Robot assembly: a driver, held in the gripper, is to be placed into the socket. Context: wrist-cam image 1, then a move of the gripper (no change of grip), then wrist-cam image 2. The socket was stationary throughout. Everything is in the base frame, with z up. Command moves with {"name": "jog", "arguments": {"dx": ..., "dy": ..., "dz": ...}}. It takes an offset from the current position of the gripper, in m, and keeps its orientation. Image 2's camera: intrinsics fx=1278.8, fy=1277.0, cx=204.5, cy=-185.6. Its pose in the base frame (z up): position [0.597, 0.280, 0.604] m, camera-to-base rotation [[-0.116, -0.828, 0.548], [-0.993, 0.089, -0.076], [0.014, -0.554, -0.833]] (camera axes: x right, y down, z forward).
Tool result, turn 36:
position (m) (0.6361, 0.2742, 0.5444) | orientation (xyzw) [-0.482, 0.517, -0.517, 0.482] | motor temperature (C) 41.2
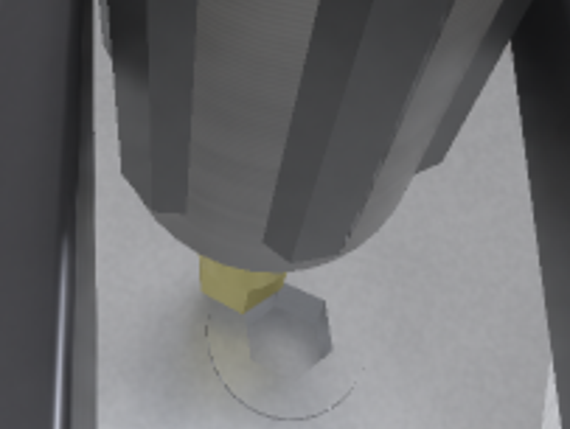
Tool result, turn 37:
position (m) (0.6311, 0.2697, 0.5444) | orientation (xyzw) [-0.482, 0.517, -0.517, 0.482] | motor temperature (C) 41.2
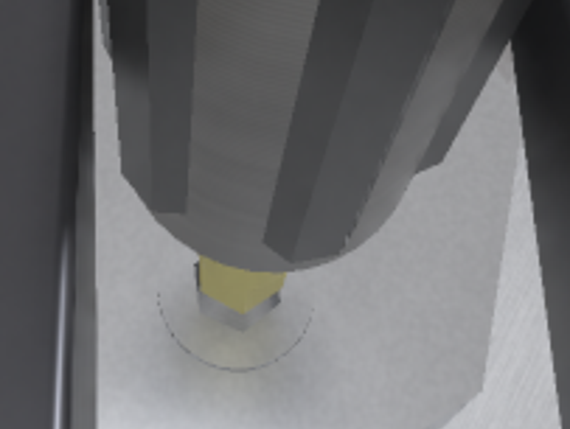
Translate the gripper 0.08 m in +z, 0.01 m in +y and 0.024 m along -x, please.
{"name": "jog", "arguments": {"dx": -0.0240, "dy": 0.0100, "dz": 0.0800}}
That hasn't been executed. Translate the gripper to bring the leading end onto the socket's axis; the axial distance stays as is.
{"name": "jog", "arguments": {"dx": -0.0001, "dy": 0.0001, "dz": 0.0000}}
